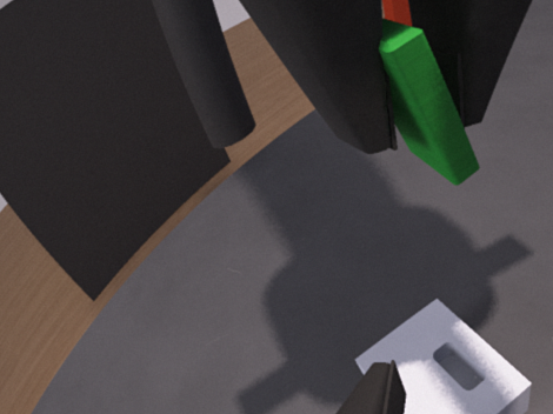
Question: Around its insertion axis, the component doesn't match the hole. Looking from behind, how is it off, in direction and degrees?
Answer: Clockwise by 5°
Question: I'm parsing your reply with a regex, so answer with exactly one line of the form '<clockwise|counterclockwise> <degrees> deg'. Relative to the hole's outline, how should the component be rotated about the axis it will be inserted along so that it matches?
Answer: counterclockwise 5 deg
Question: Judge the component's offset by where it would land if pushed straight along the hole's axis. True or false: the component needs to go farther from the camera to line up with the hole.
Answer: True
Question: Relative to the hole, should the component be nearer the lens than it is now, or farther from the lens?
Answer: Farther
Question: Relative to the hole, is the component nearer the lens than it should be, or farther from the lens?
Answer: Nearer
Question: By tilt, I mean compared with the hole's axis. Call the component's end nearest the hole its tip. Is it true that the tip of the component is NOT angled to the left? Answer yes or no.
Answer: yes
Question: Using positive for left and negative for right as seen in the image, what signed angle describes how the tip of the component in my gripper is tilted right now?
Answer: -14°
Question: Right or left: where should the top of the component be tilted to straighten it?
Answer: right
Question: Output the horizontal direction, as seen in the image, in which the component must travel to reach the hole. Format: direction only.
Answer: left
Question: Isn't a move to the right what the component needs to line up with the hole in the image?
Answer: No
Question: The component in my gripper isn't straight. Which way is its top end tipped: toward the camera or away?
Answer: Toward the camera.
